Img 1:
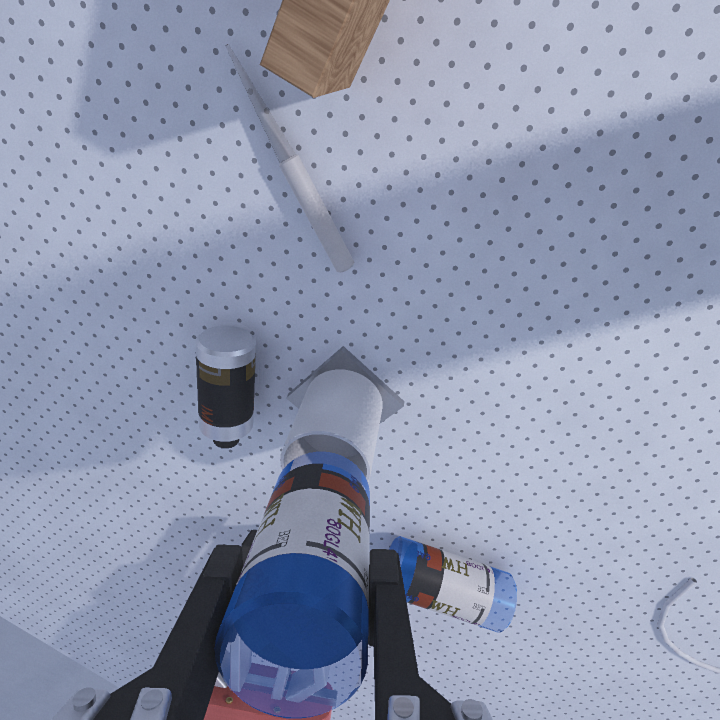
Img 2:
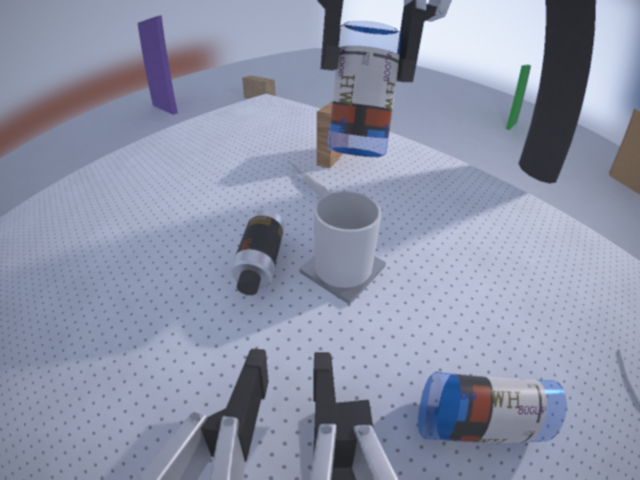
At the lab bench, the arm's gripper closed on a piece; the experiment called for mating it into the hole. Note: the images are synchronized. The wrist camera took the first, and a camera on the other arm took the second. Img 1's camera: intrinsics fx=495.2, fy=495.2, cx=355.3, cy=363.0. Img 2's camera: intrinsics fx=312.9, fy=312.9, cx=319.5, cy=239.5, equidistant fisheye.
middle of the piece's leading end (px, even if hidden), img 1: (322, 493)
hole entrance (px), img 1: (324, 467)
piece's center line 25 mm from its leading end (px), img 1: (316, 525)
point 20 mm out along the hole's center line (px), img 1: (316, 495)
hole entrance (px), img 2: (347, 209)
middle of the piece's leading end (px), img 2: (356, 151)
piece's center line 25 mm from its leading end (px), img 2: (361, 117)
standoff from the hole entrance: 36 mm
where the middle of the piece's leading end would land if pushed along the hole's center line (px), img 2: (353, 193)
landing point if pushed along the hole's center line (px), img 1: (337, 440)
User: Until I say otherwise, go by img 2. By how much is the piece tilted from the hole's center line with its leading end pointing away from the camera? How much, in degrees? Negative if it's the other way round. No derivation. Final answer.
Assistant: -18
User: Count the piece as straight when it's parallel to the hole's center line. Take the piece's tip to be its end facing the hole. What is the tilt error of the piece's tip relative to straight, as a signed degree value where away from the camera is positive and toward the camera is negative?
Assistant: -18°
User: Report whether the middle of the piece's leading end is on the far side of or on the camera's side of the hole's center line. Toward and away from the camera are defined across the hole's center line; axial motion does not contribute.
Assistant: far side
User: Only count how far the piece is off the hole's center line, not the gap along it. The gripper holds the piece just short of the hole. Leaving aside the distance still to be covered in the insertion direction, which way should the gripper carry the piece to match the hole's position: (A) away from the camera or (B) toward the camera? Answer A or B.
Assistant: B
